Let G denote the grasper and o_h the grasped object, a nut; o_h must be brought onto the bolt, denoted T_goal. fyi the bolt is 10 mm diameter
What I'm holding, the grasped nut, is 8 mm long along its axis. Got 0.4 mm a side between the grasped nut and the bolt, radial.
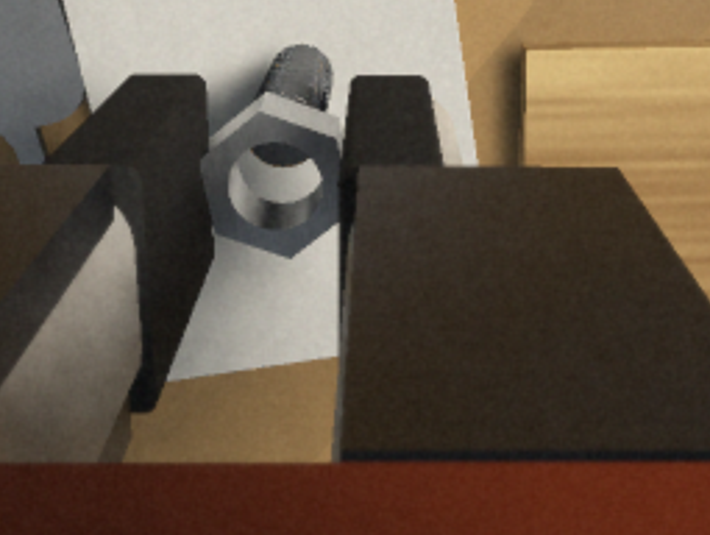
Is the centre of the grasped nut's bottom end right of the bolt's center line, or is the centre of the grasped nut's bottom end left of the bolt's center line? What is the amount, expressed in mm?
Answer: Right, 1.1 mm
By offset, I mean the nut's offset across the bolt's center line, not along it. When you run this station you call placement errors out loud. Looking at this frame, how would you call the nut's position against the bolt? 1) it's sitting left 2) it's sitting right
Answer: 2
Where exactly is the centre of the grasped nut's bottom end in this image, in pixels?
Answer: (281, 162)
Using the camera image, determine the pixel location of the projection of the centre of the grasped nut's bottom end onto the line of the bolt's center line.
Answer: (280, 137)
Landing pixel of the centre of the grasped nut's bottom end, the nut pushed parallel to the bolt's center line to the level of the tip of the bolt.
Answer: (283, 156)
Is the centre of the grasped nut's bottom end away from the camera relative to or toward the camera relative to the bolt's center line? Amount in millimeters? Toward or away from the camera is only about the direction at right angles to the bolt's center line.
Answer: Away, 3.1 mm
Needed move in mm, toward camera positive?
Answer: 3.1 mm
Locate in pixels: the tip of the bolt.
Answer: (282, 132)
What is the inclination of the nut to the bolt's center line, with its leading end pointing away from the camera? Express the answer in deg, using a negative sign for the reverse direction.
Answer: 0
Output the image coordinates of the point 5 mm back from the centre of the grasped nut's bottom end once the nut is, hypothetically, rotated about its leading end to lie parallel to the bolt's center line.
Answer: (277, 175)
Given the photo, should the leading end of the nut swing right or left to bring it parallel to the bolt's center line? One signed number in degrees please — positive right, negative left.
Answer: 1
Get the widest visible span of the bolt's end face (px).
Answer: 77 px
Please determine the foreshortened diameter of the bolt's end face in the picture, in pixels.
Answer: 73 px
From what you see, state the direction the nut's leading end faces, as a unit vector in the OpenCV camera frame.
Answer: [-0.02, -0.29, 0.96]
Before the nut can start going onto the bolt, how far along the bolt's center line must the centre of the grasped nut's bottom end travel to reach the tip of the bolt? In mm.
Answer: 2.1 mm
